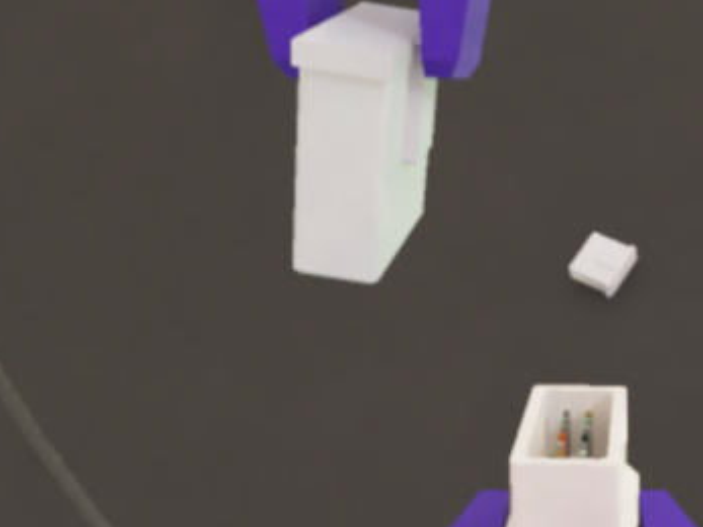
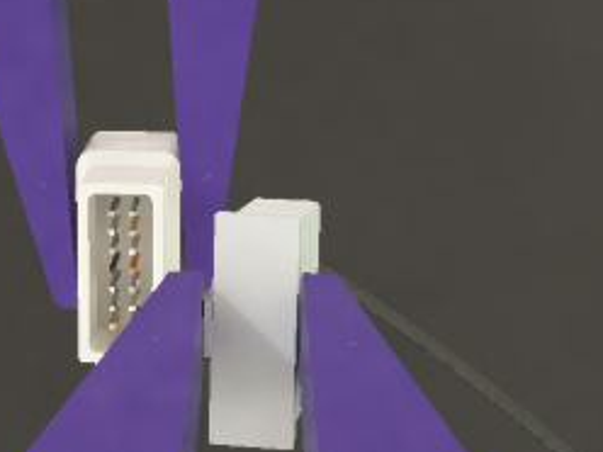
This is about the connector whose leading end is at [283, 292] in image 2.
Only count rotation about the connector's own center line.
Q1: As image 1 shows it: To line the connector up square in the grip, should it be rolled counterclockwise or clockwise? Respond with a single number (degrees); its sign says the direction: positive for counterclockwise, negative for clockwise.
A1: +1
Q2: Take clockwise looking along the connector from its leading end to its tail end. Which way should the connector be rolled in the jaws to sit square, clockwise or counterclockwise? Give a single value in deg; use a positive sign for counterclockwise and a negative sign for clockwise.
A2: -1
